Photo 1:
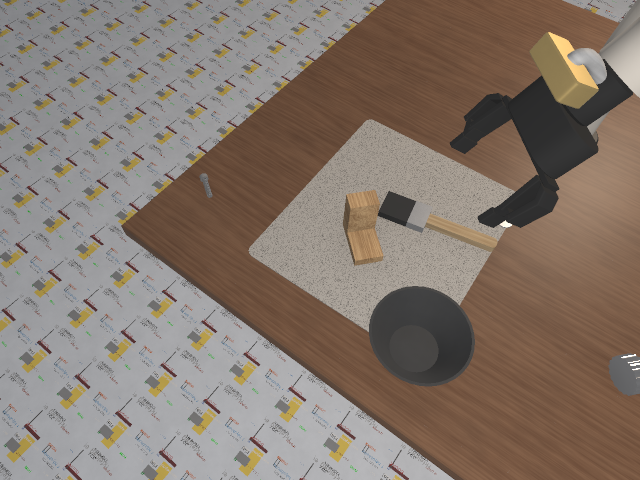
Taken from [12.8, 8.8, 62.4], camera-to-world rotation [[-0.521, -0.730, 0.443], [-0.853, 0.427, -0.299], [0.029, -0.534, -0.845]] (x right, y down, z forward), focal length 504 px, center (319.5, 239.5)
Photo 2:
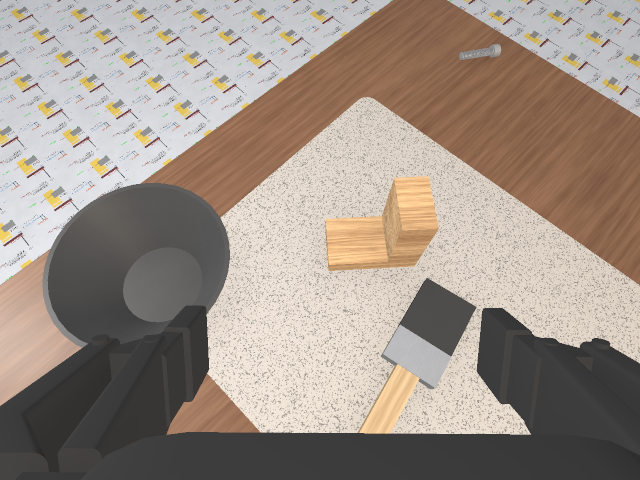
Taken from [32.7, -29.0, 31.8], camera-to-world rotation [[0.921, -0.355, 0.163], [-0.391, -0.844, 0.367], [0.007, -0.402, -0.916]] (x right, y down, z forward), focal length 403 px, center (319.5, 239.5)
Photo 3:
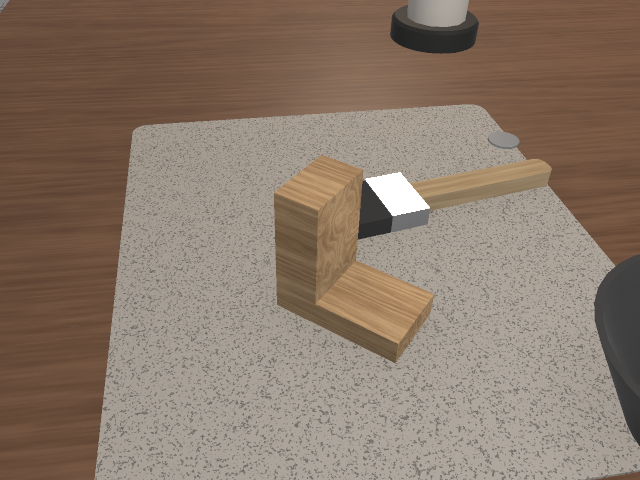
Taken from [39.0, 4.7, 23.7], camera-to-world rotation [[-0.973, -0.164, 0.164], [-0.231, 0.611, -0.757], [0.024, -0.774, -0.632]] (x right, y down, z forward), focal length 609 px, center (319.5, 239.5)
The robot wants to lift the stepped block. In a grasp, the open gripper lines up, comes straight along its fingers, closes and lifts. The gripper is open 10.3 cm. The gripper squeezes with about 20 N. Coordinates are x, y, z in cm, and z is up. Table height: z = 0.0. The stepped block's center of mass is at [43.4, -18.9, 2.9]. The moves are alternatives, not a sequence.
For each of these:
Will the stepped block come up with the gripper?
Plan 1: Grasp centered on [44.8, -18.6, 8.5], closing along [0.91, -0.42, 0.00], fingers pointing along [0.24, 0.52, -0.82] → No
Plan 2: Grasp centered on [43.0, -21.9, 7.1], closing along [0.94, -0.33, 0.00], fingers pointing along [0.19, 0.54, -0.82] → No
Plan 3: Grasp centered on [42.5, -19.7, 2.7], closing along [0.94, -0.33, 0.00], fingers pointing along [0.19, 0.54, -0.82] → Yes
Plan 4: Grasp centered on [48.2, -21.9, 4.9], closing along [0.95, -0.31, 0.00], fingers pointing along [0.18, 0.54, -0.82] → No
